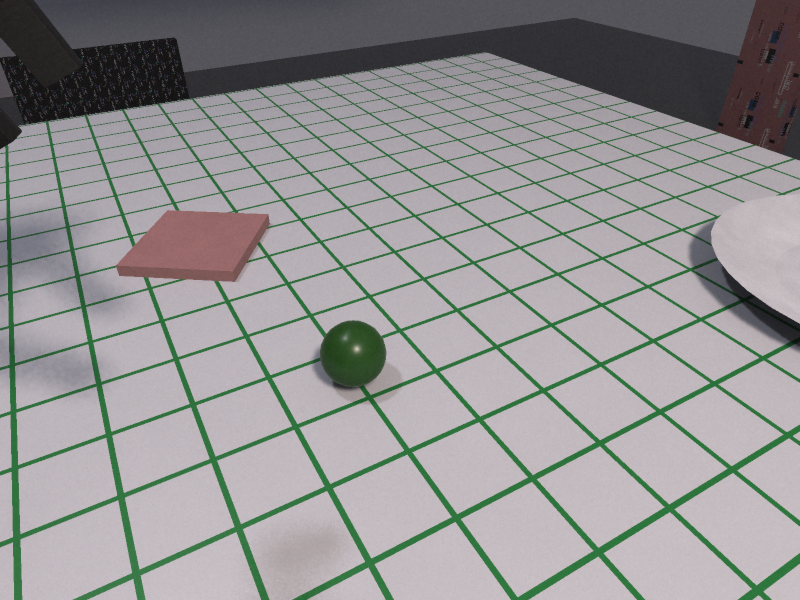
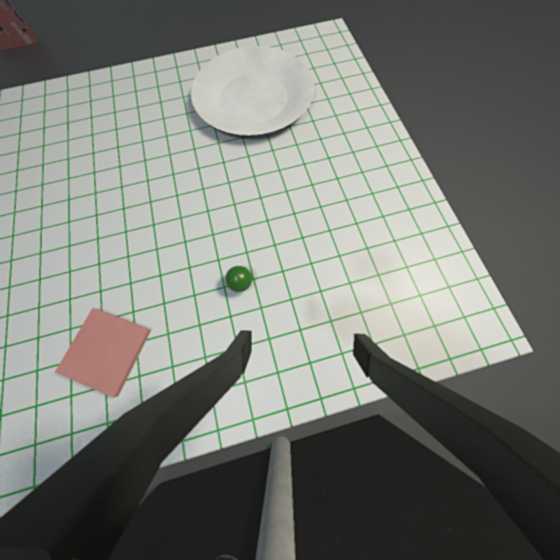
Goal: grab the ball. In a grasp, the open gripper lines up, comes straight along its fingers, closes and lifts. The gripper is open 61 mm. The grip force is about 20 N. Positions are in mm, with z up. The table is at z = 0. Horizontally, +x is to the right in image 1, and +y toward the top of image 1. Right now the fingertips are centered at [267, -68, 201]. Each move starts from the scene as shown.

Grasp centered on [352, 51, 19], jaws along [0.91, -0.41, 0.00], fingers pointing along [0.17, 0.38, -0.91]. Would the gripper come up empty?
Yes.

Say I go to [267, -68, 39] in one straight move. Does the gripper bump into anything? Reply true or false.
false

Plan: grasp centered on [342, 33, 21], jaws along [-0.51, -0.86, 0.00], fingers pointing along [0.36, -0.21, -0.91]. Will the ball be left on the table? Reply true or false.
false

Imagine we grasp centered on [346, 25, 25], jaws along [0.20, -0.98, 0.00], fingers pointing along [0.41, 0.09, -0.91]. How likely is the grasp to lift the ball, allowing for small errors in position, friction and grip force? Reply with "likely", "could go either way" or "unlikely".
likely

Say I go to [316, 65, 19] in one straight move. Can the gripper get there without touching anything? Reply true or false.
false

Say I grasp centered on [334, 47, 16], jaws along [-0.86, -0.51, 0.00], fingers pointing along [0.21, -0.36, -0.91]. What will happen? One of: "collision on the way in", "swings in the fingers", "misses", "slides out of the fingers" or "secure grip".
slides out of the fingers

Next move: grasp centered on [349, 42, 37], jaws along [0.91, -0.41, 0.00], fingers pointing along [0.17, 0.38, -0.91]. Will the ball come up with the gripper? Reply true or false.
false

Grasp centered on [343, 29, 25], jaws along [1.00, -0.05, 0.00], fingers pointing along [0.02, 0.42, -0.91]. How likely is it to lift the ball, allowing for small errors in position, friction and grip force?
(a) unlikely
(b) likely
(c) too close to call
b
